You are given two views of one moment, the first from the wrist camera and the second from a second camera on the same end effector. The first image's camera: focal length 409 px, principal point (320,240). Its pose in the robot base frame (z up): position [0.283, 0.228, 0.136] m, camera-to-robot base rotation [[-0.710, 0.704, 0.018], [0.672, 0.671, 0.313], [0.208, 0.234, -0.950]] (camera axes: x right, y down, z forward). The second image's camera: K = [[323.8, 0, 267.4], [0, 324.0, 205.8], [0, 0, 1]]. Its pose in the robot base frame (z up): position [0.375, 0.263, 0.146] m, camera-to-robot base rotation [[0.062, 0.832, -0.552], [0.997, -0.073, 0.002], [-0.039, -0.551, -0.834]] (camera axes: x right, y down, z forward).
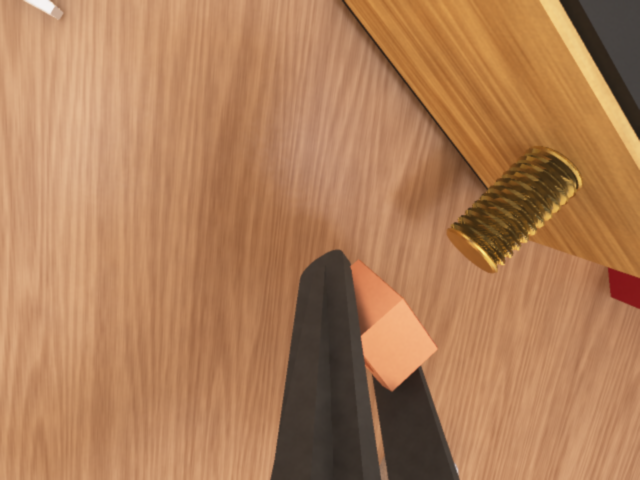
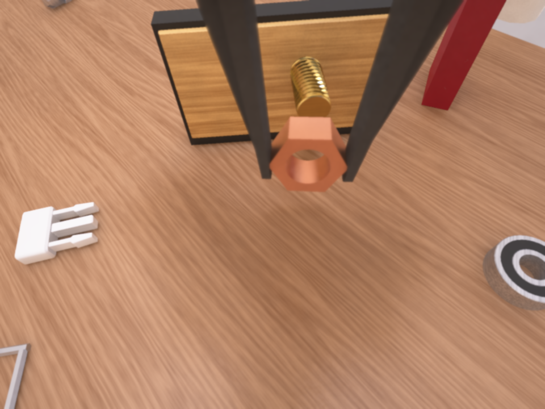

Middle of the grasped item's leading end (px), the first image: (392,305)
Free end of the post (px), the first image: (468,252)
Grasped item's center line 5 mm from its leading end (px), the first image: (376,319)
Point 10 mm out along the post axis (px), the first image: (439,280)
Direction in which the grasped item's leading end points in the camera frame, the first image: [0.76, -0.62, 0.16]
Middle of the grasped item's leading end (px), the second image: (308,144)
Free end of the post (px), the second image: (314,110)
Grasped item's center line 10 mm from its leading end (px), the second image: (307,161)
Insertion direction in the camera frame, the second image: [-0.06, -0.83, 0.55]
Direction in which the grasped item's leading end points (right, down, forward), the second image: [0.09, -0.75, 0.66]
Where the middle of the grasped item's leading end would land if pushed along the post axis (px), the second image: (301,107)
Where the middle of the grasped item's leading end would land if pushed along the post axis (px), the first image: (460,238)

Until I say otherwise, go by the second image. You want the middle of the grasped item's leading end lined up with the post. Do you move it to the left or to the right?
Right

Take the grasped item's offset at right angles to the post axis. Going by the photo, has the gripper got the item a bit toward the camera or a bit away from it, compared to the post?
A bit toward the camera, 3.5 mm.

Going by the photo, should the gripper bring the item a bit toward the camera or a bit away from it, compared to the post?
A bit away from the camera, 3.5 mm.

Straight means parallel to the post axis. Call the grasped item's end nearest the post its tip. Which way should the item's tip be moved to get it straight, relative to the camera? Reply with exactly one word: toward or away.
toward
